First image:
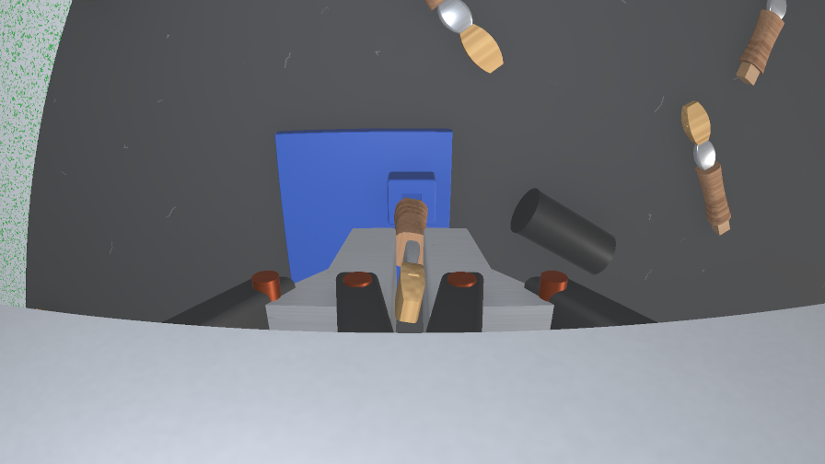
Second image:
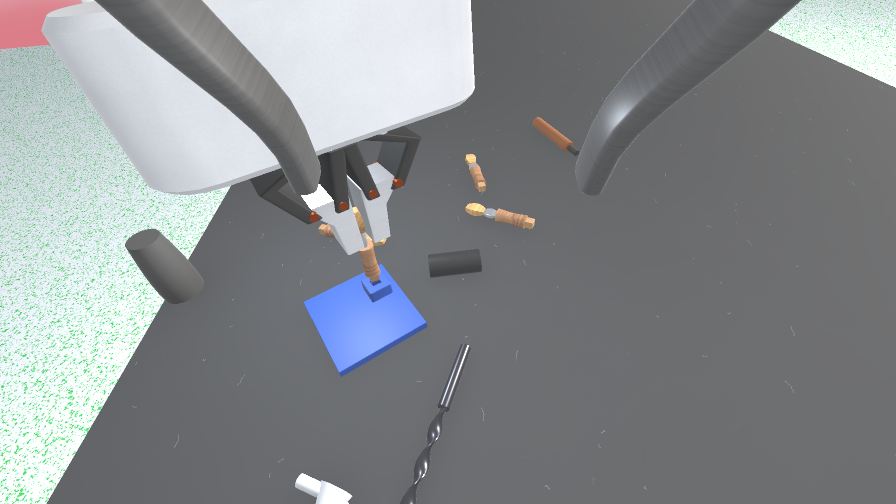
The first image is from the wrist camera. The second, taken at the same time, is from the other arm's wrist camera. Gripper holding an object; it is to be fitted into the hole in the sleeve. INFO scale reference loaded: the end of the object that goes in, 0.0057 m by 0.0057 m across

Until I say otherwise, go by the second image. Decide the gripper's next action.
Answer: Turn the object 9.5 degrees anticlockwise, as seen from its back end. Then guide it straight in.

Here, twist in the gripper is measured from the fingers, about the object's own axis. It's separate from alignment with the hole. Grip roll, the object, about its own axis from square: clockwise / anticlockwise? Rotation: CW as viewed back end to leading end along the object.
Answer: clockwise
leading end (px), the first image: (411, 207)
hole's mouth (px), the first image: (411, 202)
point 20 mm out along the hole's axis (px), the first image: (411, 228)
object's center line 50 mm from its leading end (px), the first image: (409, 295)
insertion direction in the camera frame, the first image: [0.01, -0.42, 0.91]
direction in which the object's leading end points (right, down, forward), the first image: [0.01, -0.42, 0.91]
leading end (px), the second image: (374, 278)
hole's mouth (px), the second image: (375, 281)
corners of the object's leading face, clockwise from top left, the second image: (368, 276), (377, 273), (379, 279), (371, 282)
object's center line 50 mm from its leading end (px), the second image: (356, 218)
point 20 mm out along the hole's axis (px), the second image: (369, 260)
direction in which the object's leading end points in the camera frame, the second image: [0.06, 0.71, 0.70]
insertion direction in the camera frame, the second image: [0.07, 0.71, 0.70]
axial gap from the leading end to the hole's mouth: 3 mm
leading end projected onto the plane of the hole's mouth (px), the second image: (375, 281)
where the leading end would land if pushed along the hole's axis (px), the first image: (411, 202)
